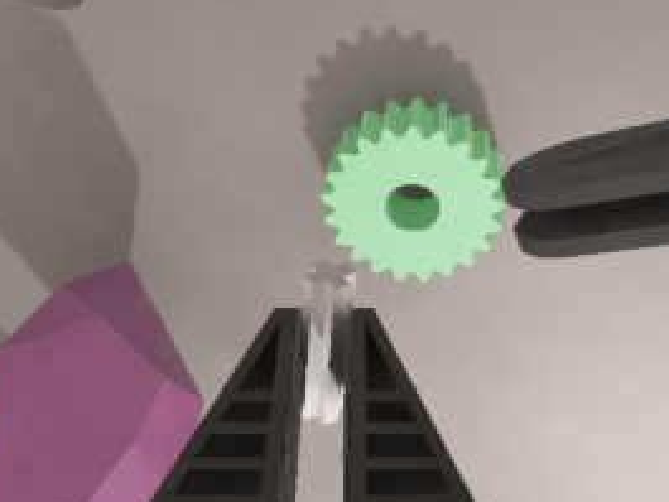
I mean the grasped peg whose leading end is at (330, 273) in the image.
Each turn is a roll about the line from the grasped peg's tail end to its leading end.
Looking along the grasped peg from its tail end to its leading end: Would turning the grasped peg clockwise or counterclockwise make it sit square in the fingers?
Counterclockwise
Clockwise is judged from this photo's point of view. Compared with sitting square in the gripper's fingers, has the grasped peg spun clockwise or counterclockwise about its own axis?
Counterclockwise
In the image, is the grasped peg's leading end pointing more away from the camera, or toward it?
Toward
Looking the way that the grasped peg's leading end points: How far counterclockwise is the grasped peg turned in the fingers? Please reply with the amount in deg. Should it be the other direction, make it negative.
-31
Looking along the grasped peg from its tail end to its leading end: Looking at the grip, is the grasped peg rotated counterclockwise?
No
